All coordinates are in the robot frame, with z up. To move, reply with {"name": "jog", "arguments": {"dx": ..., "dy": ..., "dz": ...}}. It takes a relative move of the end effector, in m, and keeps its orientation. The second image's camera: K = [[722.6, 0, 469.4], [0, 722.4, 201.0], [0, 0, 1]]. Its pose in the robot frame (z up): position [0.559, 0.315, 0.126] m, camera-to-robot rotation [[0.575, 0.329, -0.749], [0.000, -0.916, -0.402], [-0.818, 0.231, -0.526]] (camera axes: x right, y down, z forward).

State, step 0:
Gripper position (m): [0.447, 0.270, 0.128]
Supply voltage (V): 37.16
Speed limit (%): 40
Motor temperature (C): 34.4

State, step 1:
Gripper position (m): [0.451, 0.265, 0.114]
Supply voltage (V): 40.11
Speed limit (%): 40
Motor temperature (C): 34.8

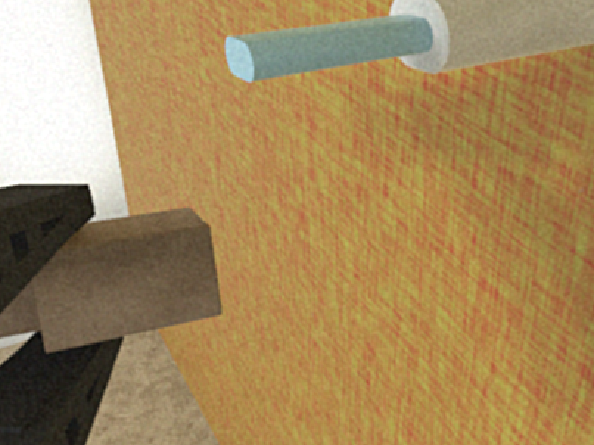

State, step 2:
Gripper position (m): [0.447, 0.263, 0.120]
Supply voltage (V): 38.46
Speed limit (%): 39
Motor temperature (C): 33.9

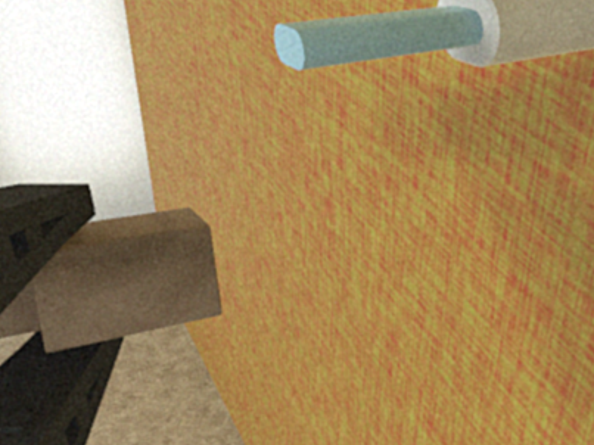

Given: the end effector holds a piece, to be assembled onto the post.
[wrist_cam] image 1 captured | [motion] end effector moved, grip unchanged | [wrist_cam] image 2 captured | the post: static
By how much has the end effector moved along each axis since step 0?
[0.000, -0.007, -0.008]
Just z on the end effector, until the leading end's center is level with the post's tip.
{"name": "jog", "arguments": {"dx": 0.000, "dy": 0.000, "dz": -0.018}}
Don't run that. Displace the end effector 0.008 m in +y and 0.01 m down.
{"name": "jog", "arguments": {"dx": 0.000, "dy": 0.008, "dz": -0.010}}
